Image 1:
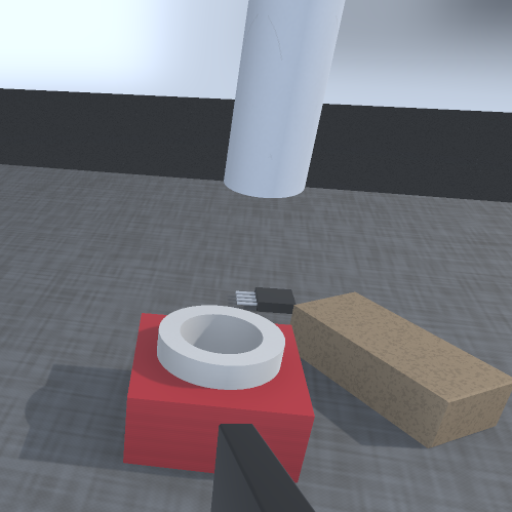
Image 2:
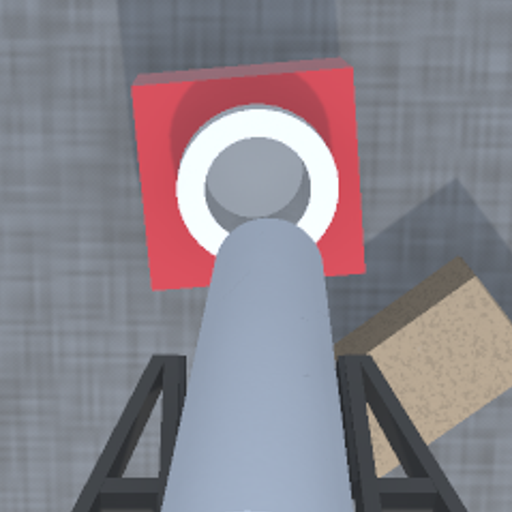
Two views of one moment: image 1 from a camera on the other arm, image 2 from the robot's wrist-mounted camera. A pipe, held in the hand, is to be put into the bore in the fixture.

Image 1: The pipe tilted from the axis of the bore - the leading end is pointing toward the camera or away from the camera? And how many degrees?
Away, 4°
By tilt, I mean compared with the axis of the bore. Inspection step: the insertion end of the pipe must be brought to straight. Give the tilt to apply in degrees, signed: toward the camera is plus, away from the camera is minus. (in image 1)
4°
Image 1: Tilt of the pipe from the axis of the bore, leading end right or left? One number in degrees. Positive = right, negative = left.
0
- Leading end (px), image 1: [263, 183]
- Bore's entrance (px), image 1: [221, 333]
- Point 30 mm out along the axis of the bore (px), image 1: [235, 237]
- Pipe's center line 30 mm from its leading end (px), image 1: [286, 56]
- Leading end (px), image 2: [268, 270]
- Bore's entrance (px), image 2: [257, 189]
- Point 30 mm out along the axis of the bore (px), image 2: [264, 223]
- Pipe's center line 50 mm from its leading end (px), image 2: [263, 380]
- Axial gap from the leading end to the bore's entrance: 45.2 mm
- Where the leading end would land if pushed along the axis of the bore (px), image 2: [257, 211]
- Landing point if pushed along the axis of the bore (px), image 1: [238, 335]
